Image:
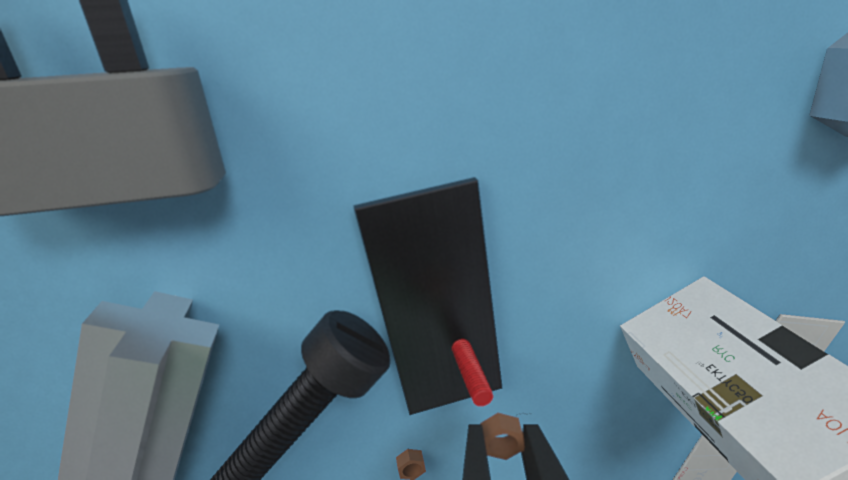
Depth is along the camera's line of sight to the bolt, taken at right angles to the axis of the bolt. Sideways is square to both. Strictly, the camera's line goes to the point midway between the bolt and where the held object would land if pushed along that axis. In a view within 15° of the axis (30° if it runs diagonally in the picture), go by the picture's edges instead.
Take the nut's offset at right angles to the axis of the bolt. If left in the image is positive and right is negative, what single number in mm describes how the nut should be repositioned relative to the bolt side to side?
+1 mm
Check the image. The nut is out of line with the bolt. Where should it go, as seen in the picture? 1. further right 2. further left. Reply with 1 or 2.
2
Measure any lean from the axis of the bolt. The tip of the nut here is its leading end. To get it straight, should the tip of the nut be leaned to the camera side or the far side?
Lean it 4.4° to the camera side.
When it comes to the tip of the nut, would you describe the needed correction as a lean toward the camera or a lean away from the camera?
Toward
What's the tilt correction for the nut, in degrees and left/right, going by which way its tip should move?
10.9° left
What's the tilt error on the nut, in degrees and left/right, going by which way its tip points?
10.9° right
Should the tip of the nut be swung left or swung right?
It should be swung left.
